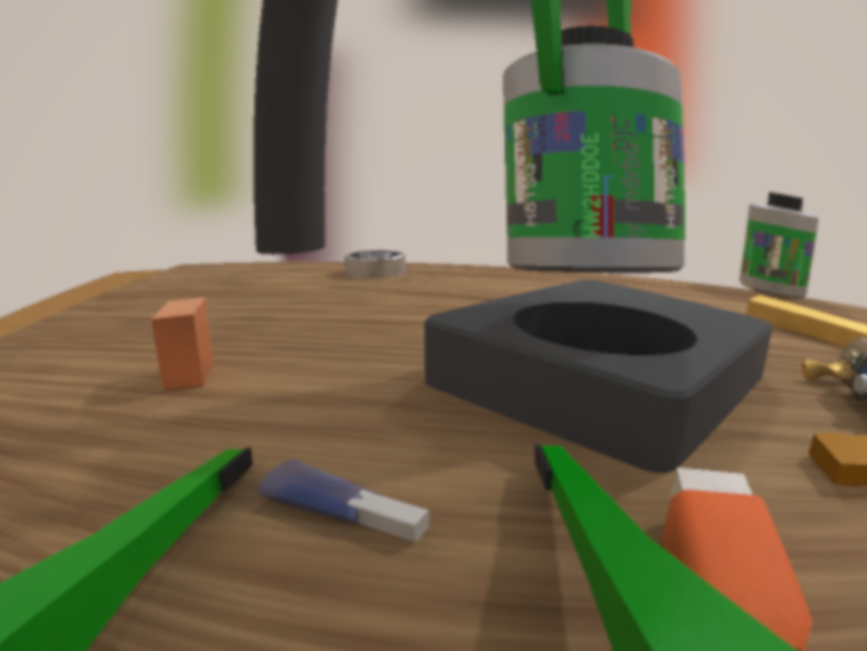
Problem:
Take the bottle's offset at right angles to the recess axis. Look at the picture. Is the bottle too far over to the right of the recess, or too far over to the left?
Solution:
left
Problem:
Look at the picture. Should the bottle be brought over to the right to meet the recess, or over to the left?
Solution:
right
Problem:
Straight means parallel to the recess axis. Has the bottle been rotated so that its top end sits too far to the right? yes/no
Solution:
no
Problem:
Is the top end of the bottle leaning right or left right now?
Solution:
Left
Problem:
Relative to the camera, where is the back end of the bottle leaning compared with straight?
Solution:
Away from the camera
